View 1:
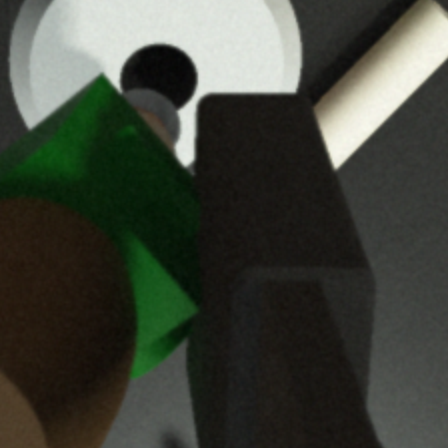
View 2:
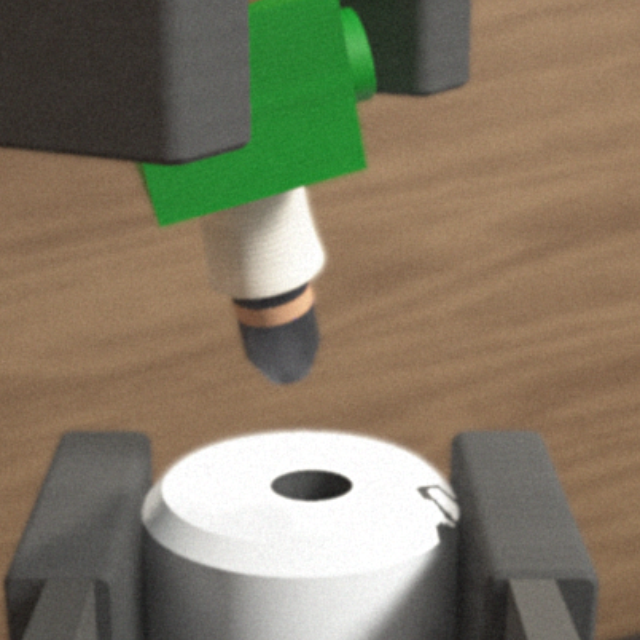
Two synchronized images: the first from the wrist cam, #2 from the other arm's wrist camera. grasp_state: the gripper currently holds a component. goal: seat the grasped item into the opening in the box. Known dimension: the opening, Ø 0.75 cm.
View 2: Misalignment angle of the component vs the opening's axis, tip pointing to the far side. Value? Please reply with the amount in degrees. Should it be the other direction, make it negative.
15

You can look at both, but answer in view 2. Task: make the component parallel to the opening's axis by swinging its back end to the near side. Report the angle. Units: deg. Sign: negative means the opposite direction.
-15

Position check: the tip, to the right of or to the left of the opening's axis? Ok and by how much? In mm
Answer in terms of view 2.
1.9 mm left

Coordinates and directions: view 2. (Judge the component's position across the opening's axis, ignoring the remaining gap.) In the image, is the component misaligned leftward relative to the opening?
Yes

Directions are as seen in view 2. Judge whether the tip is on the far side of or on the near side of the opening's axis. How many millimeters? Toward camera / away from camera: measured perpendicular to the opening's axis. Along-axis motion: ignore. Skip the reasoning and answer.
0.4 mm to the near side

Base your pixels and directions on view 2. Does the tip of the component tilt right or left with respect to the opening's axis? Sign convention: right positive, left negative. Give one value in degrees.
10

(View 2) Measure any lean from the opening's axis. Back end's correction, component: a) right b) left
a
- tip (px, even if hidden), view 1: (152, 112)
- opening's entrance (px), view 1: (158, 79)
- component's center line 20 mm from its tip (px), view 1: (90, 208)
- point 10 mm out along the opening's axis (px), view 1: (166, 124)
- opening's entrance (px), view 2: (311, 485)
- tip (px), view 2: (288, 371)
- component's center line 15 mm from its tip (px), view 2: (253, 215)
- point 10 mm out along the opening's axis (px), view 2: (310, 376)
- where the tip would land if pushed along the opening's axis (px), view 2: (290, 487)
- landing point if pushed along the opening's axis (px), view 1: (145, 65)

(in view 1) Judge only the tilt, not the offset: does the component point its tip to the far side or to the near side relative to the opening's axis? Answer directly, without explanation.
far side

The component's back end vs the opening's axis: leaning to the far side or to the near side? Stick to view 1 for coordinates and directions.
near side

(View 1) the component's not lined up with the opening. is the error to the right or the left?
to the left

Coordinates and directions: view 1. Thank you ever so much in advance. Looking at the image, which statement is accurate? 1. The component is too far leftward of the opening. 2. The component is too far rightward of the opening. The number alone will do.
1
